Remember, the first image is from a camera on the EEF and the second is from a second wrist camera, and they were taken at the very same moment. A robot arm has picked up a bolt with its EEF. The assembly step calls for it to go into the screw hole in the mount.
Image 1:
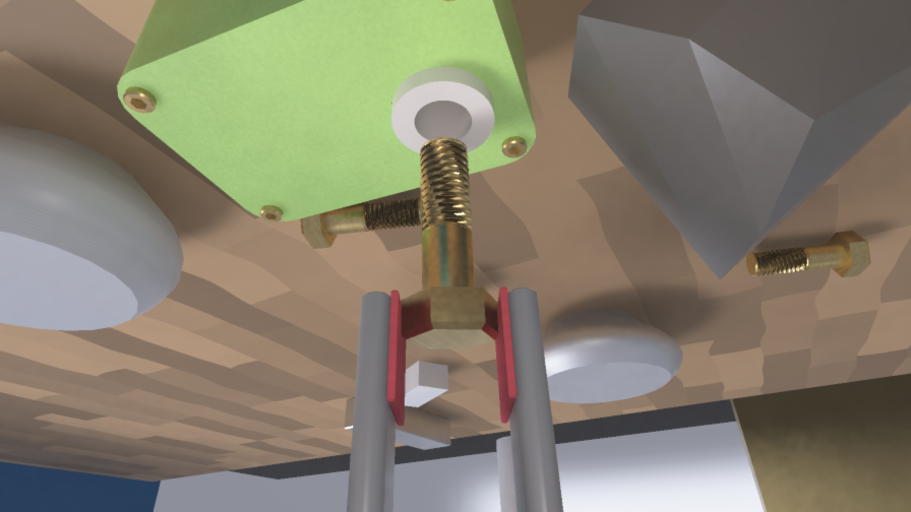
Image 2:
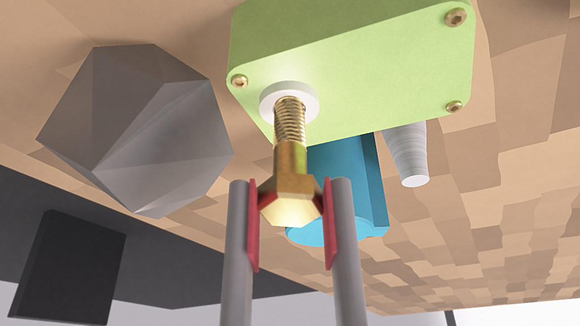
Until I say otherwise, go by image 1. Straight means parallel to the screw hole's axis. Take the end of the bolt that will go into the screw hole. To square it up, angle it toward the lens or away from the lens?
Away from the lens

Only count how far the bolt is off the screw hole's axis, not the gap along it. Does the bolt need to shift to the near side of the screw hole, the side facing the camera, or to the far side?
near

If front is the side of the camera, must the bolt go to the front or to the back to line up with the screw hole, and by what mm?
To the front, 5.2 mm.

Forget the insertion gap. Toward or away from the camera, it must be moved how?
Toward the camera
